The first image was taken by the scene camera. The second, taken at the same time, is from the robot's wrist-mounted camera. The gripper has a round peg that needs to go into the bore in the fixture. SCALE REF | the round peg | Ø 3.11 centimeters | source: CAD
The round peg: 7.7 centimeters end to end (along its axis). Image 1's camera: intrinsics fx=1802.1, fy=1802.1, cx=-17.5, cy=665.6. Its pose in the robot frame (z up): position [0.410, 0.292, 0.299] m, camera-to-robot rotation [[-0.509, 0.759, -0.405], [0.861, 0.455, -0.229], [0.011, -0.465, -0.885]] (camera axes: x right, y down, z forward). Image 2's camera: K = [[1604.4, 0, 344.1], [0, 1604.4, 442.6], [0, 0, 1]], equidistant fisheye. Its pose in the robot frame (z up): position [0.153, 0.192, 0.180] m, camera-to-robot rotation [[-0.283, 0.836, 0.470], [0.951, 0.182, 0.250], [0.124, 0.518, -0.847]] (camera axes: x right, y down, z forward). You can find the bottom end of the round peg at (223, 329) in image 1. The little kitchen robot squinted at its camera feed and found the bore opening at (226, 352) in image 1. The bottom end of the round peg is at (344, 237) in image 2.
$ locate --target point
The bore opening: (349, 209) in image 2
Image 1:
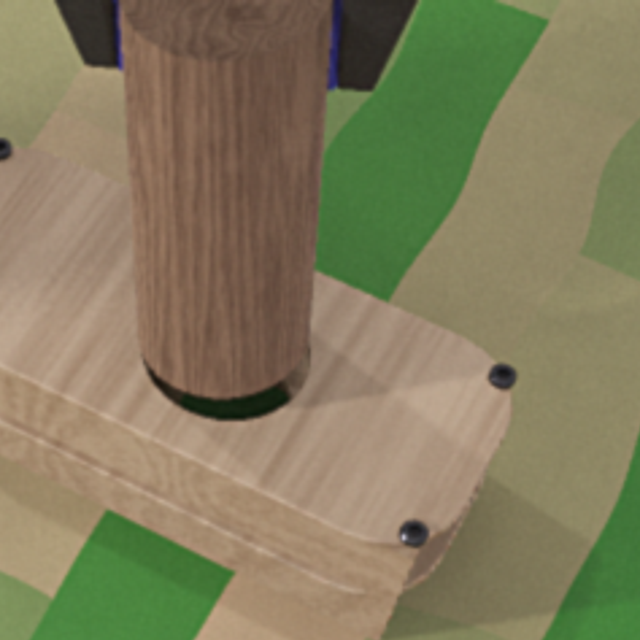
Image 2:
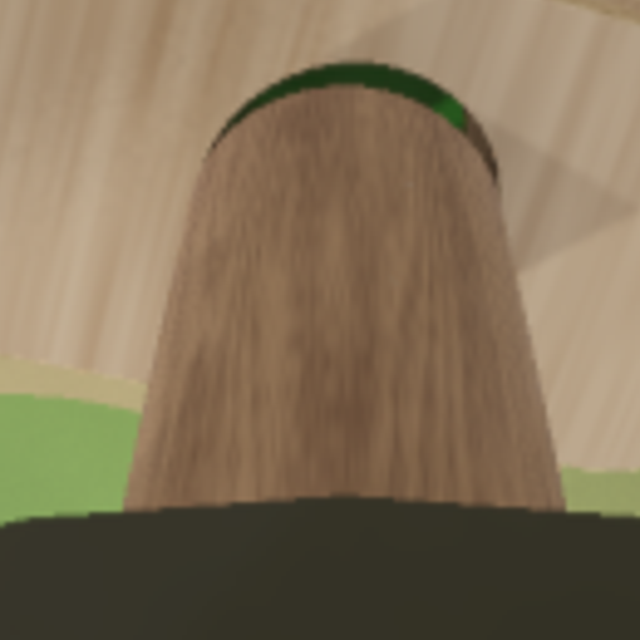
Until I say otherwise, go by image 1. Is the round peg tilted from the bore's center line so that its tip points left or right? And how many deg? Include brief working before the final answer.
Tip at (223, 329)
50 mm back along its center line: (225, 123)
If it were straight, that would be at (264, 128)
The difference has a component of 39.6 px left
At about 6.38 px/mm, that's 39.6 / 6.38 = 6.2 mm
Its back end leans asin(6.2 / 50) = 7° that way, so its tip points right
Answer: 7 degrees right

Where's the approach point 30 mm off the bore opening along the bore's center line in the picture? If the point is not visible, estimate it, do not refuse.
(249, 242)

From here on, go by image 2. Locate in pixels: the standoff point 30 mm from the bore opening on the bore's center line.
(394, 348)

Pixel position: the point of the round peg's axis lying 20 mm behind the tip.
(344, 332)

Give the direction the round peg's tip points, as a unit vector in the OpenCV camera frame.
[0.00, -0.52, 0.85]

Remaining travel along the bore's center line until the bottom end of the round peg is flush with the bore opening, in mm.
6.4 mm

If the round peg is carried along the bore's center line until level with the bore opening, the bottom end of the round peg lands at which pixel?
(336, 211)

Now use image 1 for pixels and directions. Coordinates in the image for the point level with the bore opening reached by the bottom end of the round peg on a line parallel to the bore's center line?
(218, 351)
